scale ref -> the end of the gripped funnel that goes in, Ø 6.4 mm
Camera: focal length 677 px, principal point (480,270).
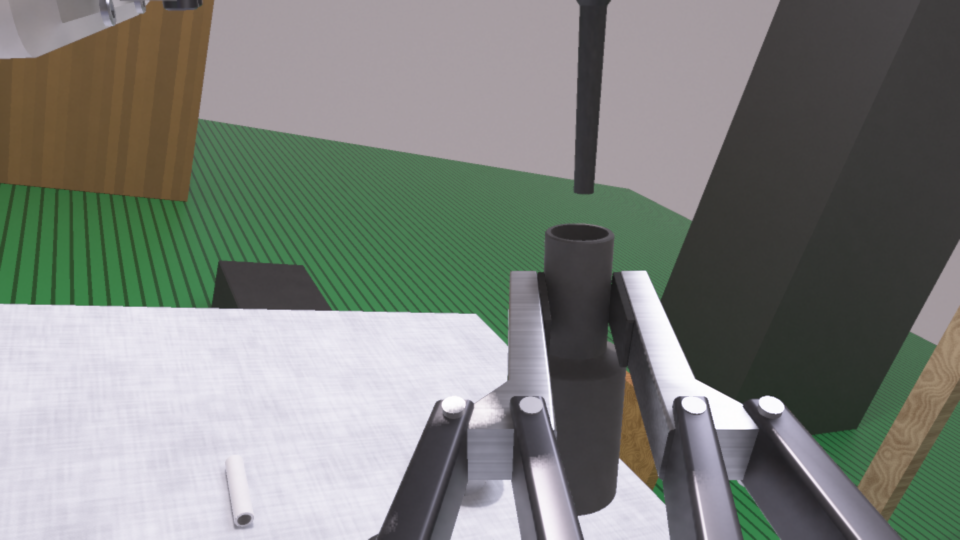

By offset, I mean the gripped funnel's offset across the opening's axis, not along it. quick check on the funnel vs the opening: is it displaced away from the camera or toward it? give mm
away from the camera, 2.1 mm
